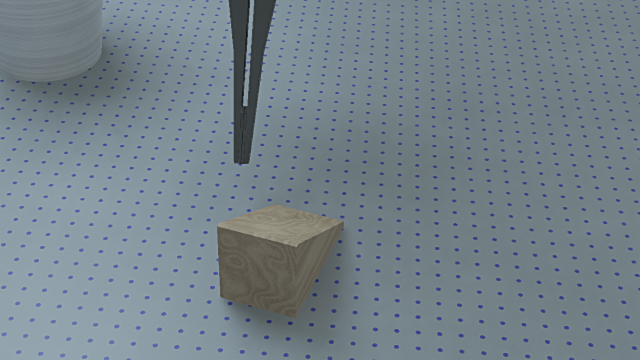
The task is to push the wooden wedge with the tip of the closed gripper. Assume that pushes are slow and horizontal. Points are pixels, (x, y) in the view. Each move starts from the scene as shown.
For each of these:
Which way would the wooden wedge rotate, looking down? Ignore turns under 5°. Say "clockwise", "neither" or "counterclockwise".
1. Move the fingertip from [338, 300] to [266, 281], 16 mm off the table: clockwise
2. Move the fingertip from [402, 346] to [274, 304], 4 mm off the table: clockwise
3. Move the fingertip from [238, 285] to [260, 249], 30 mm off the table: neither
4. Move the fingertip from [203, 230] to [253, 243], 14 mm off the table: neither
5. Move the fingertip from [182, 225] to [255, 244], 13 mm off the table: neither
